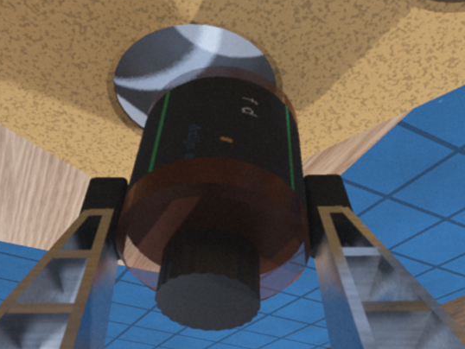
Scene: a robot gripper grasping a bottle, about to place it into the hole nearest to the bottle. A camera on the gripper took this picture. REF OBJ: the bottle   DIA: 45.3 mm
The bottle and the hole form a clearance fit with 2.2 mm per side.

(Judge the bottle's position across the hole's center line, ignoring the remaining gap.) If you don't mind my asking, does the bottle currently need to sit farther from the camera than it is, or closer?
closer
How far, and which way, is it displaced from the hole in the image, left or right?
9 mm right
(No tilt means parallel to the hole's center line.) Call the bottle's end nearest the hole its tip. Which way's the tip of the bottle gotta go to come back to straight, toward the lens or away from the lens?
Toward
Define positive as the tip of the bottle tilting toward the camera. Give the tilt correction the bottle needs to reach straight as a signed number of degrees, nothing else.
10
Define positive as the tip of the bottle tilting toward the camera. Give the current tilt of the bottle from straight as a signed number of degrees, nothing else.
-10
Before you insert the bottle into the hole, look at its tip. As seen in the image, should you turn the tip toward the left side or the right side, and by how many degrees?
The left side, 3 degrees
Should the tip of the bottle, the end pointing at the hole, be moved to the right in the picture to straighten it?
No
